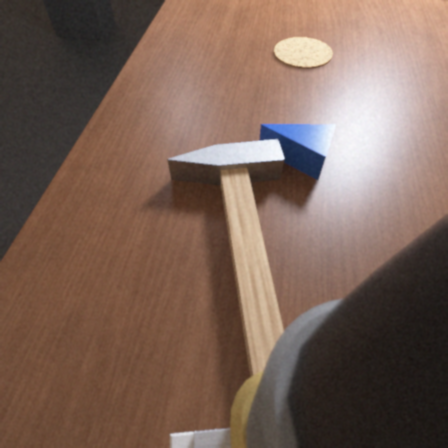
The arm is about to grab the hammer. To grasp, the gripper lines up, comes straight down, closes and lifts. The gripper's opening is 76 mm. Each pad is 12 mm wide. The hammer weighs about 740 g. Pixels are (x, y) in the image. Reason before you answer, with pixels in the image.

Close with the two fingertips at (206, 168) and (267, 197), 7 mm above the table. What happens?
Way in: a finger hits the hammer at (199, 153).
Answer: A finger hits the hammer on the way in.
